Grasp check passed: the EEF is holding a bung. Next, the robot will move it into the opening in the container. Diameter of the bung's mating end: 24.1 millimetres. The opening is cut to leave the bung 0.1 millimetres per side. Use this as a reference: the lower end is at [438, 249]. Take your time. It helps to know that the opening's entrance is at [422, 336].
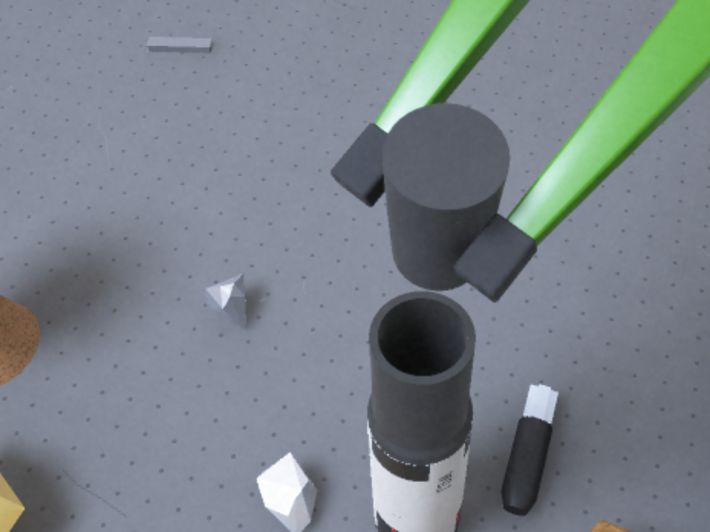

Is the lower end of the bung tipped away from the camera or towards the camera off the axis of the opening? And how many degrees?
away, 8°
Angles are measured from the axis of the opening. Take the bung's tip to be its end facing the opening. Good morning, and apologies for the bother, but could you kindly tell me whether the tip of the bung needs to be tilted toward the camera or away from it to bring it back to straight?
Toward
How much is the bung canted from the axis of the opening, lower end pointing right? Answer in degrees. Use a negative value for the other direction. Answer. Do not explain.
-1
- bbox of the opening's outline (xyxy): [378, 298, 466, 376]
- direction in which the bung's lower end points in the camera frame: [-0.01, 0.52, 0.85]
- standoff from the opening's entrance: 41.3 mm
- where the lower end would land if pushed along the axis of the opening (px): [433, 337]
